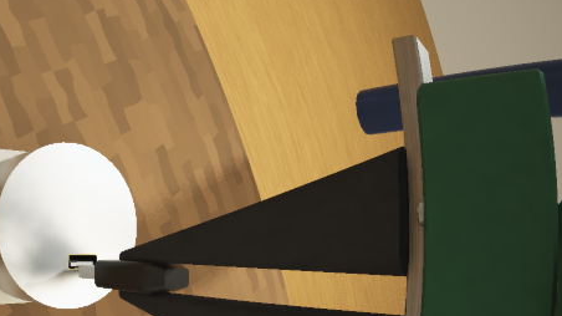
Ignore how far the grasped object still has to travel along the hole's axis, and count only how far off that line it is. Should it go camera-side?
Yes.

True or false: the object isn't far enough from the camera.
False

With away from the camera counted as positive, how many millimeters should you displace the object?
-2.1 mm

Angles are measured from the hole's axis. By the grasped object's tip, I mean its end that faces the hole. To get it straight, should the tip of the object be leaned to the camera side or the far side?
Lean it 3° to the far side.

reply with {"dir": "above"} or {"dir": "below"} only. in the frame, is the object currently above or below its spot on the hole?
{"dir": "below"}

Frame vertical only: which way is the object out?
Toward the bottom
